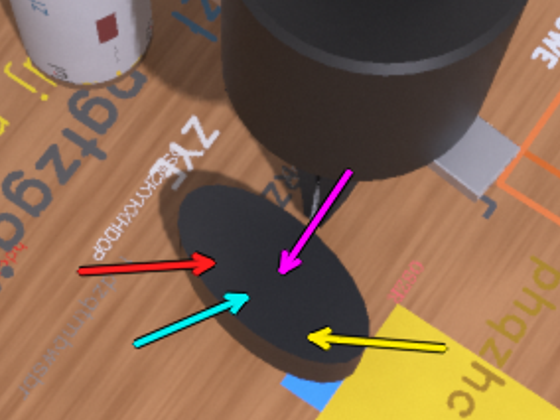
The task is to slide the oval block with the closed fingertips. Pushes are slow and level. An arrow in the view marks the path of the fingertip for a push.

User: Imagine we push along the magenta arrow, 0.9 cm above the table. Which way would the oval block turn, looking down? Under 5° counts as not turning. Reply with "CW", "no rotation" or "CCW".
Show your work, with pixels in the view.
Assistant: The push goes from [348, 172] to [282, 270].
In the view, it goes mostly down.
The center of mass is at [271, 285]. Projected to the push's height, it's at [270, 289].
The push's line passes through the center of mass.
Pushing down, through the center of mass, slides it with almost no turn.
Answer: no rotation
